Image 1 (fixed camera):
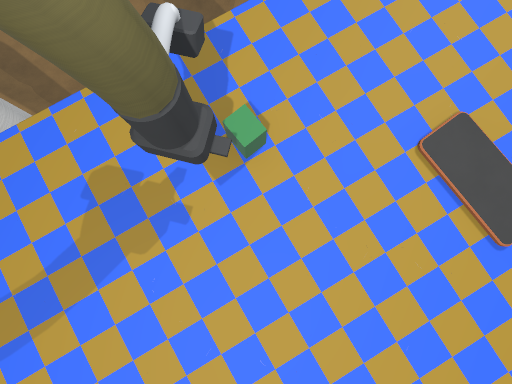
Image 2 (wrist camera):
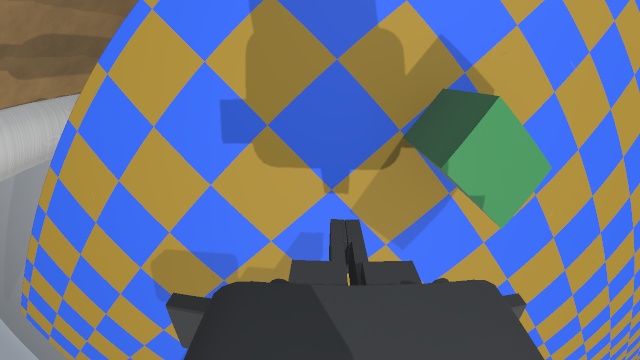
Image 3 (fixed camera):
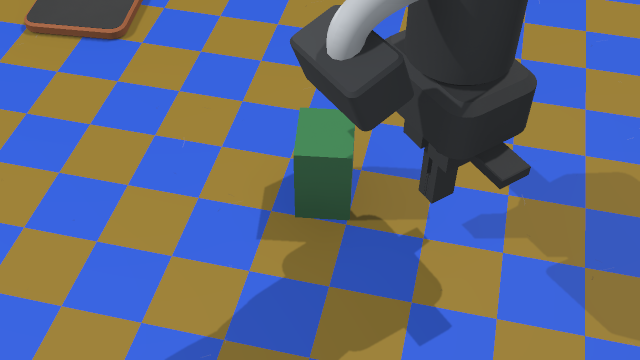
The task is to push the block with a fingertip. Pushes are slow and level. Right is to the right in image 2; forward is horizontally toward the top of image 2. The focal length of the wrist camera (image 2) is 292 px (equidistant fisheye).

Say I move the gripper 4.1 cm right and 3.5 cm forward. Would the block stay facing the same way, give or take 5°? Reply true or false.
false
